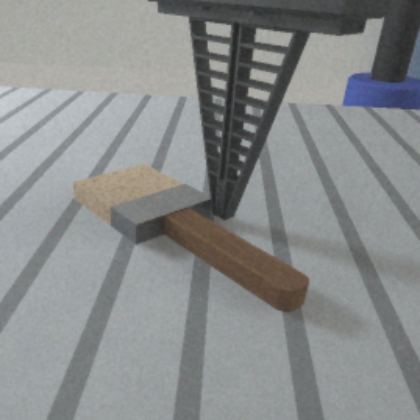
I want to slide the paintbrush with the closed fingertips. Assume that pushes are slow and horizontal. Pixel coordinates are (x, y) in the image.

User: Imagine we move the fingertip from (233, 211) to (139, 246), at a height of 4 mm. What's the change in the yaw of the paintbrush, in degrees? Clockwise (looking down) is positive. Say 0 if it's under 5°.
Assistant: 33
